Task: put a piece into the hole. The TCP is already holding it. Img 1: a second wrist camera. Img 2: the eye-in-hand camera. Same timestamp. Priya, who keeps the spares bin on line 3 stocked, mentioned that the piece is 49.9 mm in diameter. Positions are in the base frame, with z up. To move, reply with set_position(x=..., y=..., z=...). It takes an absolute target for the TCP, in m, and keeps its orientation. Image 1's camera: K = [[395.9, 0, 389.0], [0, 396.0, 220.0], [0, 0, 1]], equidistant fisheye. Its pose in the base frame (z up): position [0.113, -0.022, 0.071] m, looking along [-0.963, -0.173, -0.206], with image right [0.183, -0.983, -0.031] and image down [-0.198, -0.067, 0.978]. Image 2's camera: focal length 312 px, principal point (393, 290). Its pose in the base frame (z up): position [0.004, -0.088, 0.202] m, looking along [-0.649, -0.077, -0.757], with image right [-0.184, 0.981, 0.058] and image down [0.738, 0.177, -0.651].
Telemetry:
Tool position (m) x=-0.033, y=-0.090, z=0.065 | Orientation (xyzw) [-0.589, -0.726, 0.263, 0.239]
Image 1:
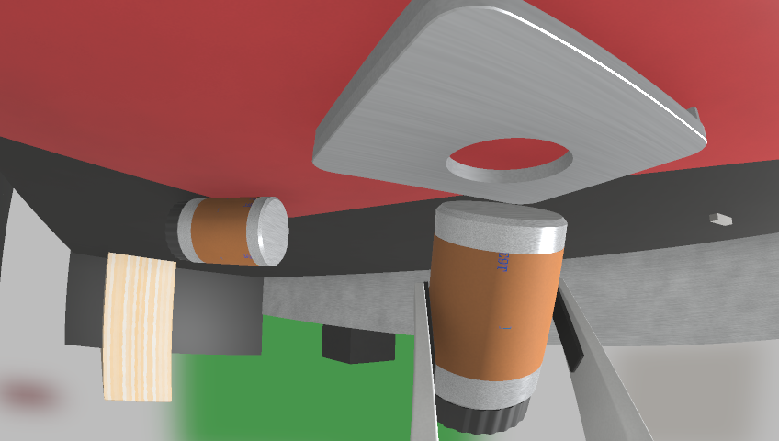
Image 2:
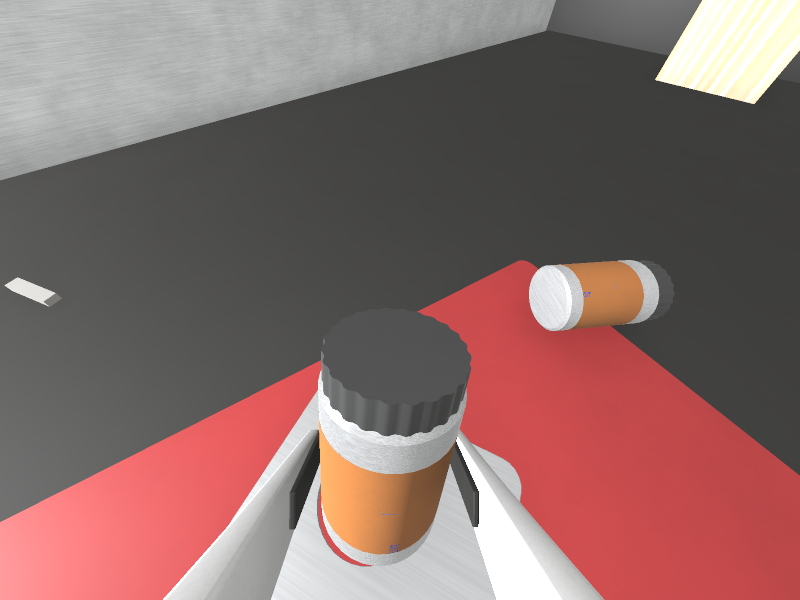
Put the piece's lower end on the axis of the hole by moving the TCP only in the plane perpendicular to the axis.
set_position(x=-0.035, y=-0.095, z=0.065)
